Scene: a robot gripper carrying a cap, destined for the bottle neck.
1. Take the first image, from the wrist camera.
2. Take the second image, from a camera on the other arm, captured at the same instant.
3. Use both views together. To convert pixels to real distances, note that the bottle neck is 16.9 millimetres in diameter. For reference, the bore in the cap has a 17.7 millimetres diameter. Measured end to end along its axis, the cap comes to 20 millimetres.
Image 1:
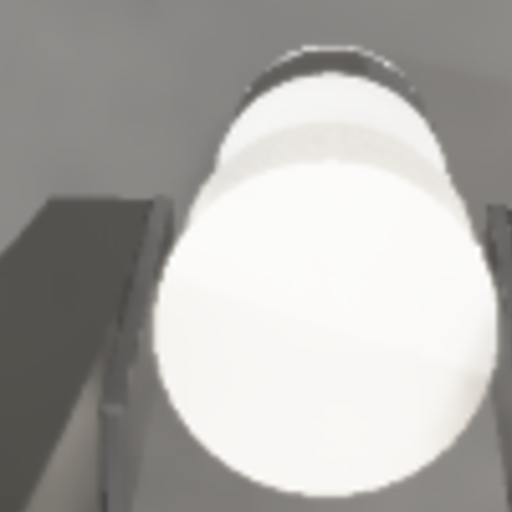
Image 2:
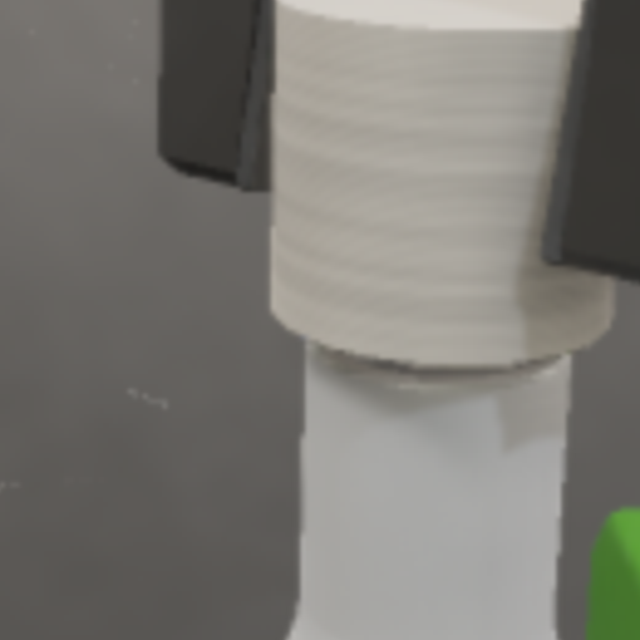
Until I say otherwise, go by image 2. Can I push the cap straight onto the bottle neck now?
Yes. It's lined up and straight, so push it straight on.
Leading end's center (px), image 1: (328, 266)
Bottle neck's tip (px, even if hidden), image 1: (328, 261)
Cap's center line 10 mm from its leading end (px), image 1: (327, 297)
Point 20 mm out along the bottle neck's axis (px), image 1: (326, 325)
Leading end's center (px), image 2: (440, 310)
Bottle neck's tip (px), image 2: (438, 339)
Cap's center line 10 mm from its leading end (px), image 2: (447, 158)
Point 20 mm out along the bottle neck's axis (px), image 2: (453, 29)
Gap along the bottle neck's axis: 2 mm
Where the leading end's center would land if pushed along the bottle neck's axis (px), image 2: (438, 339)
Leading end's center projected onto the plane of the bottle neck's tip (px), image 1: (328, 261)
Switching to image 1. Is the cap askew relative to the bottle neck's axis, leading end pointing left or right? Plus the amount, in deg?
0.0 degrees
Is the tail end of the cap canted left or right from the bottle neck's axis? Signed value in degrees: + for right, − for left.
0.0
